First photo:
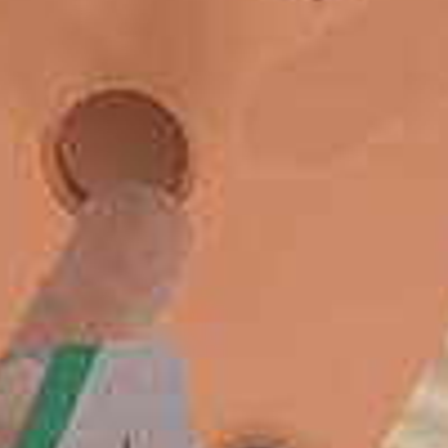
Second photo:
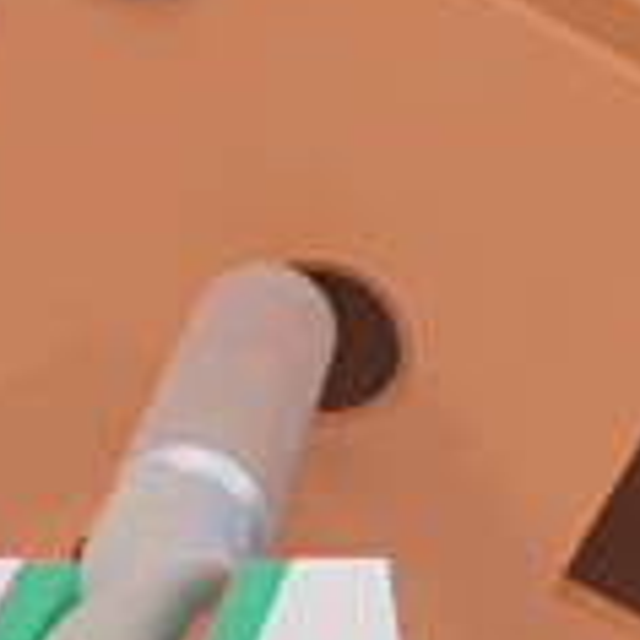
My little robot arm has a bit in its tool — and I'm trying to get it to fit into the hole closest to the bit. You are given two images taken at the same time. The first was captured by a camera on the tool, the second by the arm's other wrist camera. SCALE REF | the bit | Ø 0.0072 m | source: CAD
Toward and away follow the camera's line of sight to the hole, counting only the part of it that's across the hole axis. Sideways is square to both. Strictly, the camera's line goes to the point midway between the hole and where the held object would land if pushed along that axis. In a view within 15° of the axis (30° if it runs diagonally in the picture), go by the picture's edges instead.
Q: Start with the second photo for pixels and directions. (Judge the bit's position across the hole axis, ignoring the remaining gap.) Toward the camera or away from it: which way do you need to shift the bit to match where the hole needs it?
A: Away
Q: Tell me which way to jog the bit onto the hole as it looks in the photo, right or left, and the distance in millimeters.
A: Right, 3 millimeters
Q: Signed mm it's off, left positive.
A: 3 mm
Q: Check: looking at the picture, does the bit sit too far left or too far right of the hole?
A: Too far left
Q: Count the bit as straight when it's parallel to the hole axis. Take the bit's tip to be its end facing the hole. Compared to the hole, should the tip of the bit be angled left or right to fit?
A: Right.
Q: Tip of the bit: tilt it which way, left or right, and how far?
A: 2° to the right
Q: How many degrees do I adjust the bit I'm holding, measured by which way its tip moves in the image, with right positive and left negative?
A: 2°
